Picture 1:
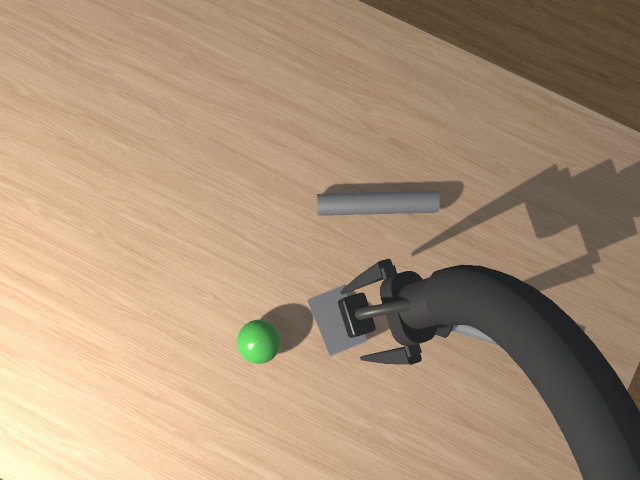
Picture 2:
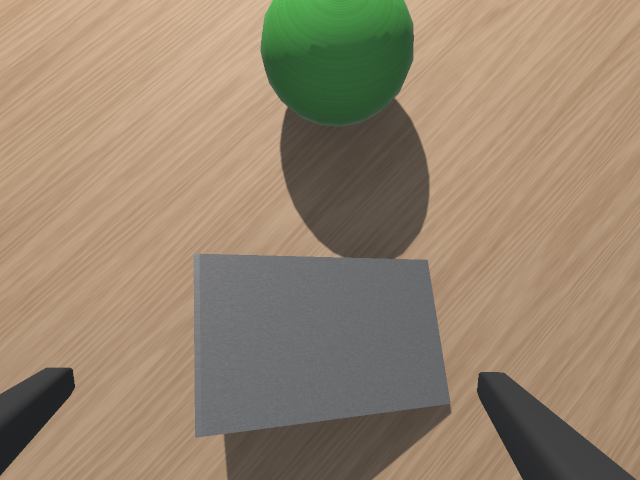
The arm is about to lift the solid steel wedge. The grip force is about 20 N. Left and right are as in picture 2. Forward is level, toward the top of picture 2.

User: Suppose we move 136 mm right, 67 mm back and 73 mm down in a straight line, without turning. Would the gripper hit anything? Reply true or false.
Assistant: true
